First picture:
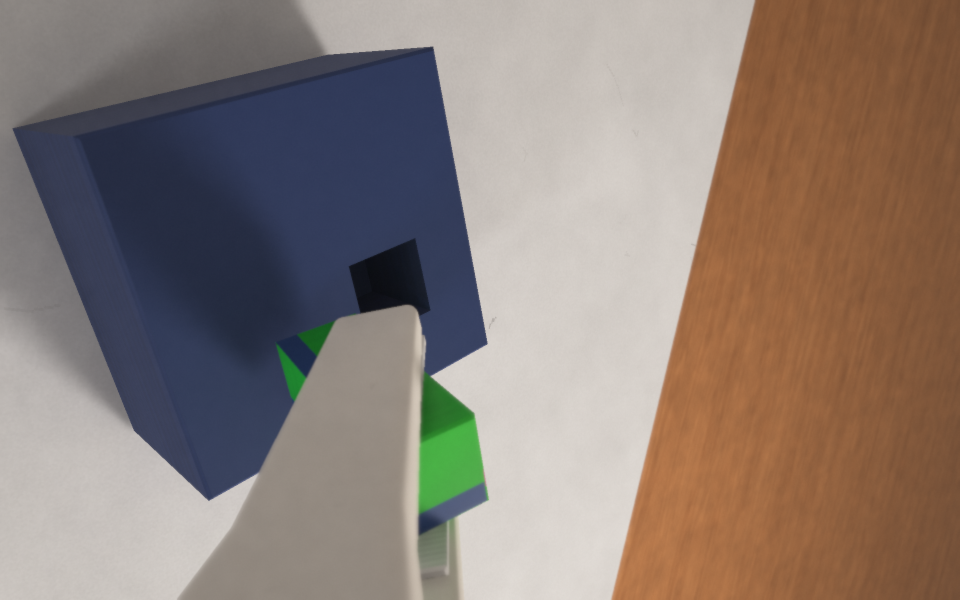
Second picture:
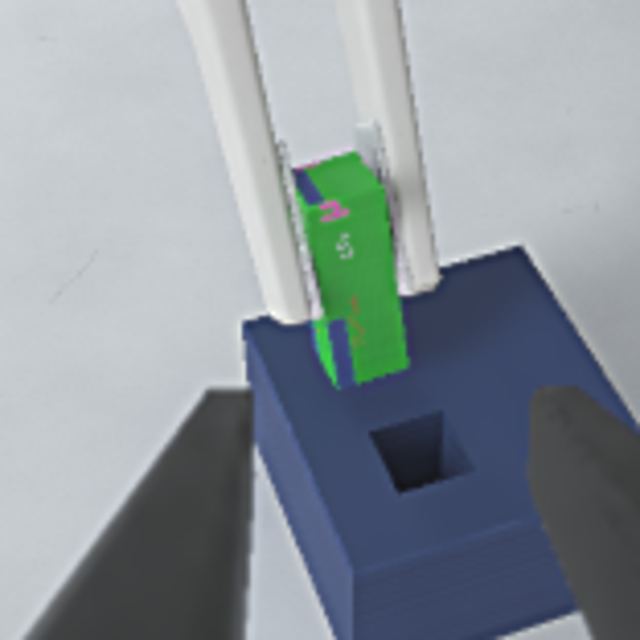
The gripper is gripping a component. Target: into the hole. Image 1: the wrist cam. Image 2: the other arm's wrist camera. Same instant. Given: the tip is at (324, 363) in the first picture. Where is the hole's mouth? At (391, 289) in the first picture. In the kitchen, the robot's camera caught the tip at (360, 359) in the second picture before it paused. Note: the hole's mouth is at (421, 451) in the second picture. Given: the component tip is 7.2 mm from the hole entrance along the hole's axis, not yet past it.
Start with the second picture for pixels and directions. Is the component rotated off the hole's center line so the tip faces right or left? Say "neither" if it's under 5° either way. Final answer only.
right
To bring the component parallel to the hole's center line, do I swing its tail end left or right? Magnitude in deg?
right, 7°
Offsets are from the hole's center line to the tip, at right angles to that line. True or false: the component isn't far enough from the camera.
False
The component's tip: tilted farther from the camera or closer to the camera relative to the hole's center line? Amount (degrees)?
closer, 10°
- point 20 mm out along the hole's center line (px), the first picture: (450, 307)
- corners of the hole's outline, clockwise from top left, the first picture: (348, 266), (415, 238), (430, 310), (367, 341)
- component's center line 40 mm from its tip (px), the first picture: (415, 459)
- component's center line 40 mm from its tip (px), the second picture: (336, 206)
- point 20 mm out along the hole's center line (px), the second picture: (423, 390)
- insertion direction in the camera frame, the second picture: [0.04, 0.70, 0.71]
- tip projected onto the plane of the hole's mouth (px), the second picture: (361, 380)
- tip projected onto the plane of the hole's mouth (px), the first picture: (306, 354)
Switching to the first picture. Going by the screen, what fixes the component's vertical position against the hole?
Bring it higher
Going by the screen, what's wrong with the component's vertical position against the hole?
It's low
